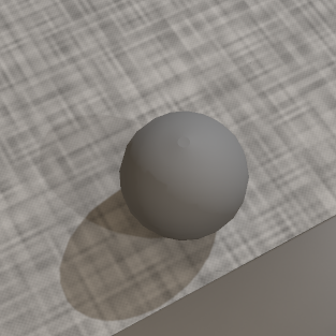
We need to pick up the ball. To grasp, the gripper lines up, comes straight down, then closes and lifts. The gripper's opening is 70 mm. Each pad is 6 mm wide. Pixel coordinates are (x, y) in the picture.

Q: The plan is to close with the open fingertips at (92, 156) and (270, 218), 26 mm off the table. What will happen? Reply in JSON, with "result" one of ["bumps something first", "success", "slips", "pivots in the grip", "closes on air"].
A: {"result": "success"}
